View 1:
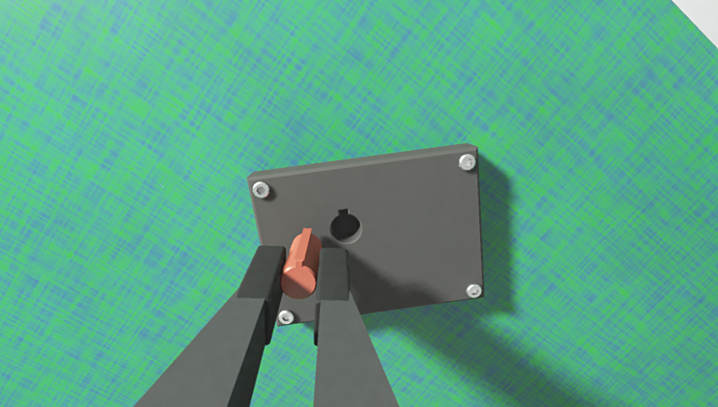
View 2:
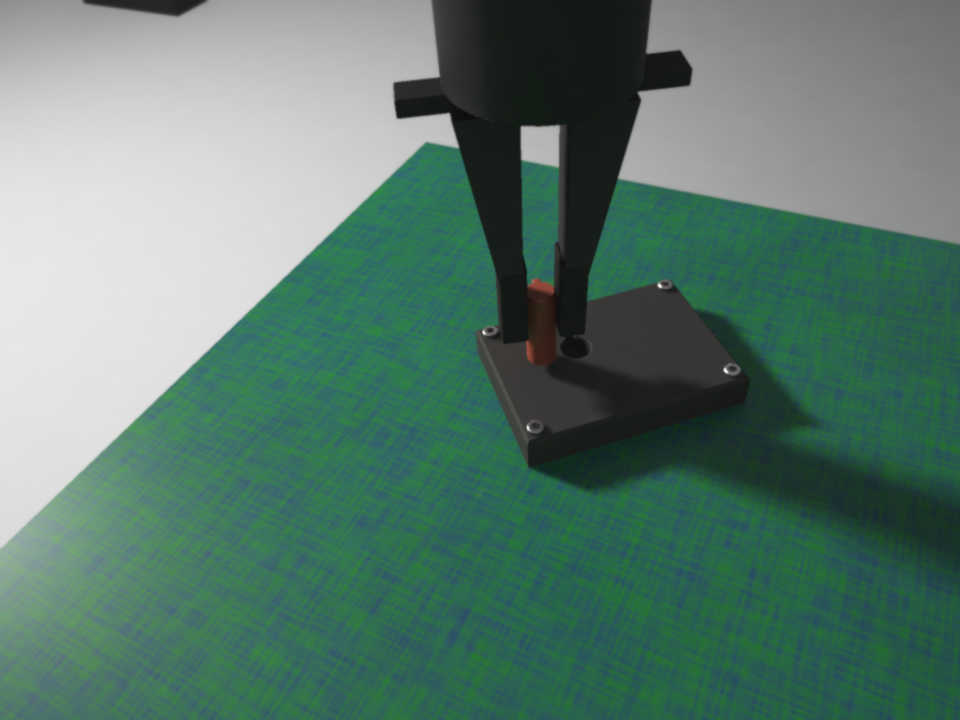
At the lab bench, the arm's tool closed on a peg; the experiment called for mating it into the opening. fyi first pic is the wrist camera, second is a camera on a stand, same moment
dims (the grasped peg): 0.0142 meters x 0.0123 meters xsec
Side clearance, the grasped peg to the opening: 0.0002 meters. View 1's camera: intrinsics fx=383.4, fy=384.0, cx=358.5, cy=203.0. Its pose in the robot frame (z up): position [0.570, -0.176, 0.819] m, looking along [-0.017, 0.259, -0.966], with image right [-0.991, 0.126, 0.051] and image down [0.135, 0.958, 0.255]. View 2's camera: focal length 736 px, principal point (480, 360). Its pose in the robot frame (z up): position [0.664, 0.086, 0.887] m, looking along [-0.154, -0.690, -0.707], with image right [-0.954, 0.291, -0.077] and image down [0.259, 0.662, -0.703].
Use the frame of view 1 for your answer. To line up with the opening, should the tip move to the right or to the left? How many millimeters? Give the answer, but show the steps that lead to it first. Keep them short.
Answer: Tip at (307, 246), opening at (346, 229)
Gap along the axis ≈ 4.3 mm
Pushed straight in, it lands at (307, 243)
Its miss has a component of 36.9 px to the left
Scale that way ≈ 2.36 px/mm
Offset = 36.9 / 2.36 = 15.6 mm
Answer: 15.6 mm right

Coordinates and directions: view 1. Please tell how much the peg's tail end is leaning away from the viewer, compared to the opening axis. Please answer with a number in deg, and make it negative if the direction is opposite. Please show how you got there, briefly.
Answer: If it were straight, the peg would be seen about 22° from end-on
It's seen about 20° from end-on
Its tail end leans 22 - 20 = 2° toward the viewer, so its tip points away from the viewer
Answer: -2

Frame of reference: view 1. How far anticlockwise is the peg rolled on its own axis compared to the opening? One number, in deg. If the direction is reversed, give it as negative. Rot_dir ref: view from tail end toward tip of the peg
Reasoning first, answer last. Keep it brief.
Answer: Across its tip, its midline runs from (293, 246) to (320, 247)
Matched to the opening, that would run from (294, 248) to (320, 244)
So it's rolled about 11° clockwise
Answer: -11

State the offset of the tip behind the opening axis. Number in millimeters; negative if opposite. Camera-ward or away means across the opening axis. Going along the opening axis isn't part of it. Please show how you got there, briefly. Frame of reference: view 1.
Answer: View 1: tip at (307, 246), opening at (346, 229)
View 2: tip at (542, 356), opening at (576, 347)
Let g be the gap along the axis, d the offset away from view 1's camera, and s the offset to the right in view 1
s ≈ -15.6 mm
In view 1 it looks 6.3 mm out along the axis: 0.32 g + 0.94 d + 0.14 s = 6.3
In view 2 it looks -4.1 mm out along the axis: 0.72 g - 0.69 d + 0.12 s = -4.1
Solving: g = 4.2 mm, d = 7.6 mm
Answer: 7.6
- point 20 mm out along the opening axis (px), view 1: (347, 246)
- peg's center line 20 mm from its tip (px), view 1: (302, 265)
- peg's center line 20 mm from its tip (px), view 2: (540, 320)
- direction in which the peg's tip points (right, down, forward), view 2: [0.08, 0.72, 0.69]
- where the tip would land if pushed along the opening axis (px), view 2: (542, 363)

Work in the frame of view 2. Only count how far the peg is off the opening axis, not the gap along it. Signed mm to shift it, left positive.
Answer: -14.4 mm

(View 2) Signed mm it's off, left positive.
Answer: 14.4 mm
